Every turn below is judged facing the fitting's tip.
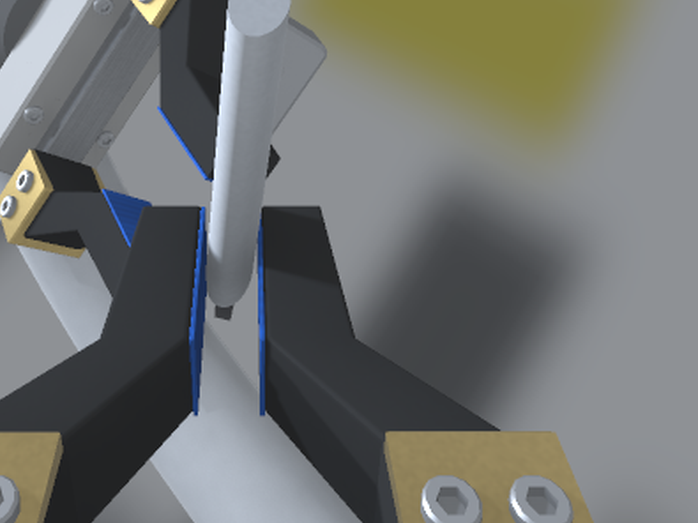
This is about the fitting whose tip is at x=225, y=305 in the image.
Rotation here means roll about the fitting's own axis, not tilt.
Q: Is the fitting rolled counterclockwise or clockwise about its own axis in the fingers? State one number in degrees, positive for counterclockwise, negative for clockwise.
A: 12
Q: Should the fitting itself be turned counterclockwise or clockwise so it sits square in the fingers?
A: Clockwise
